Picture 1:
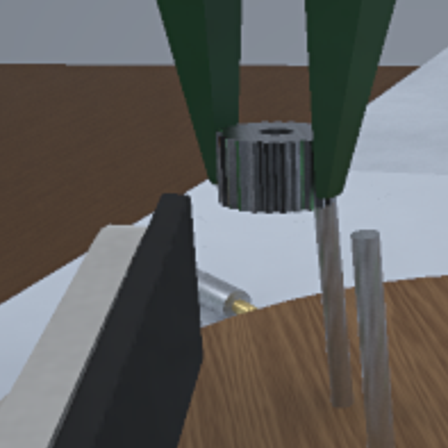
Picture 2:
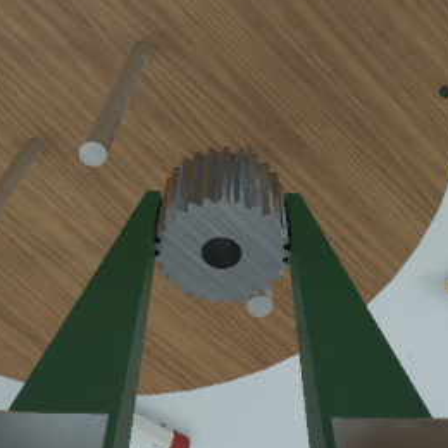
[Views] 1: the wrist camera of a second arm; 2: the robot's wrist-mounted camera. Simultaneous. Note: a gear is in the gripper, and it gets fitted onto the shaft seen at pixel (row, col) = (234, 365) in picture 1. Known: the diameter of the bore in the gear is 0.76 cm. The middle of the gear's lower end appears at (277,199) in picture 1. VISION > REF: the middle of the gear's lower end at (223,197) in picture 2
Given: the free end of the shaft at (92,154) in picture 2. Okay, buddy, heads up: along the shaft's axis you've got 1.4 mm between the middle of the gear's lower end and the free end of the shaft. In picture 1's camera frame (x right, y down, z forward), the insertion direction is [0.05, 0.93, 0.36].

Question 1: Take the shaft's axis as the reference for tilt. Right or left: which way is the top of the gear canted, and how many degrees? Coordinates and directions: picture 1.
Right, 4 degrees

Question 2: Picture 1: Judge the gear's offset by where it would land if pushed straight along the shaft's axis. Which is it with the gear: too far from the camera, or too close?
Too far from the camera, 23.3 mm.

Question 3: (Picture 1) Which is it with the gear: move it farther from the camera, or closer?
Move it closer to the camera, 23.3 mm.

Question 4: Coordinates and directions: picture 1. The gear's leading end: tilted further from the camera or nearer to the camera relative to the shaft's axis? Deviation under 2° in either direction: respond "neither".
nearer

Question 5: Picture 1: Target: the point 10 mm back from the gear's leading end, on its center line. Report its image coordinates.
(276,154)

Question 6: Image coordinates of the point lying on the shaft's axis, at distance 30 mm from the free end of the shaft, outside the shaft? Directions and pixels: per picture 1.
(353,85)

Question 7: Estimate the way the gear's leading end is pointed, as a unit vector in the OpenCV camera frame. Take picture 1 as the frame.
[-0.01, 0.96, 0.29]

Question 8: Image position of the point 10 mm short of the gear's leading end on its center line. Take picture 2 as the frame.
(222,233)

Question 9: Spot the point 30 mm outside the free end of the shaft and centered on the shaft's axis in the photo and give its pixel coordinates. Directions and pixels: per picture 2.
(45,257)

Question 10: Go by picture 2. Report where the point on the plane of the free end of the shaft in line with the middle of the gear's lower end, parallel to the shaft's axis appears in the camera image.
(223,193)

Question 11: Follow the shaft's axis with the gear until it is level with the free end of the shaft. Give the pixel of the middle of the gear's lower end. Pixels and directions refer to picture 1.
(278,205)

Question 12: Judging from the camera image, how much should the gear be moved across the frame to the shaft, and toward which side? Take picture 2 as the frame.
28.9 mm toward the left

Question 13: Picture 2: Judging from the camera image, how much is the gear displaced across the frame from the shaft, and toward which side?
28.9 mm toward the right
